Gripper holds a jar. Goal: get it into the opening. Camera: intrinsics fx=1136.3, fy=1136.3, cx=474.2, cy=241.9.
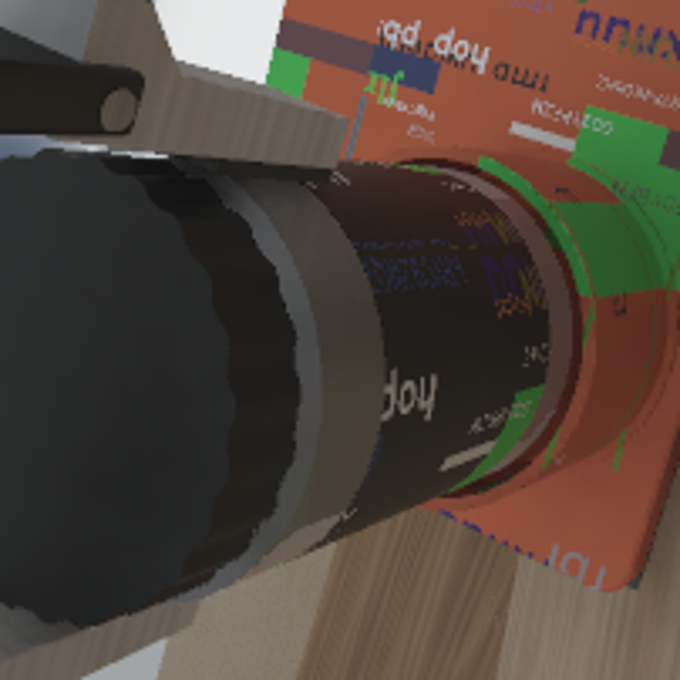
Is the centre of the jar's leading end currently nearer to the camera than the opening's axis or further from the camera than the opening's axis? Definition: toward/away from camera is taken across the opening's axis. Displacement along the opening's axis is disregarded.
Nearer
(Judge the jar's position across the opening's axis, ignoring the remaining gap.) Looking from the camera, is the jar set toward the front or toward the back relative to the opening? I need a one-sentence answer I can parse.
It is set toward the front.
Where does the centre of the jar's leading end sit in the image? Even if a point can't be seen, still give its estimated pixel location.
(431, 325)
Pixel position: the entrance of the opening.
(425, 328)
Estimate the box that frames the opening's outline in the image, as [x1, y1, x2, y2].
[288, 158, 582, 498]
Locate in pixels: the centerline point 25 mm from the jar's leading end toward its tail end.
(359, 336)
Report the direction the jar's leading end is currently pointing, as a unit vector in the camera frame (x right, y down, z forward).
[0.47, -0.02, 0.88]
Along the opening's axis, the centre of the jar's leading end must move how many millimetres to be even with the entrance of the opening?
1.1 mm
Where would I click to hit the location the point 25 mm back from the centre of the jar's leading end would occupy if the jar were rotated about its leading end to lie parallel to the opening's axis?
(359, 336)
